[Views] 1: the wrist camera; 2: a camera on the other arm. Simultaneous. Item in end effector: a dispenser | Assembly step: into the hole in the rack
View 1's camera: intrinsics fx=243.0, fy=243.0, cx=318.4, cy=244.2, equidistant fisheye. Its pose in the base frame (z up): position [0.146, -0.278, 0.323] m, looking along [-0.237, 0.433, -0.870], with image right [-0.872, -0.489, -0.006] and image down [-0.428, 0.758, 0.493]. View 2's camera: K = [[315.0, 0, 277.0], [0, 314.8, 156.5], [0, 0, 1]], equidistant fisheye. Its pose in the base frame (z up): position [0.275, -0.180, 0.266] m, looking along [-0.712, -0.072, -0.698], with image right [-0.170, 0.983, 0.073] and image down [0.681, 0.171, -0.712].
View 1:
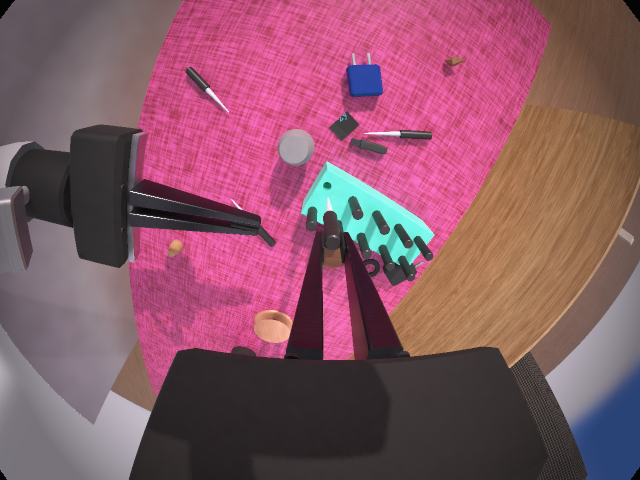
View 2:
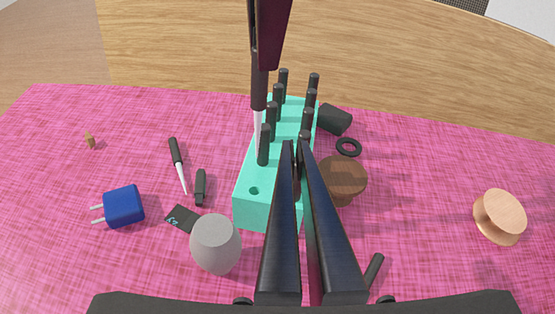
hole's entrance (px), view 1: x=327, y=186
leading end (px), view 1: x=328, y=198
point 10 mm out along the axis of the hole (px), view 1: x=327, y=188
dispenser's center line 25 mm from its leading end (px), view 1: x=329, y=207
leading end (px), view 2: x=256, y=157
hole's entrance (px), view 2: x=254, y=190
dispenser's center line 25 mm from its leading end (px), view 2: x=257, y=132
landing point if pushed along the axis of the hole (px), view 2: x=255, y=190
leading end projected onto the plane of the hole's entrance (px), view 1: x=327, y=186
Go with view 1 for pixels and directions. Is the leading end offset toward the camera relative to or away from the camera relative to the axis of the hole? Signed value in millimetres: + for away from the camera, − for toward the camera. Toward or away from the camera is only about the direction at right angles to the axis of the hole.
0.9
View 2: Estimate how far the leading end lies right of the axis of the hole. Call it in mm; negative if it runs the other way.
0.9
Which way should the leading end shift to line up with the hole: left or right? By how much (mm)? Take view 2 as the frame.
0.9 mm left
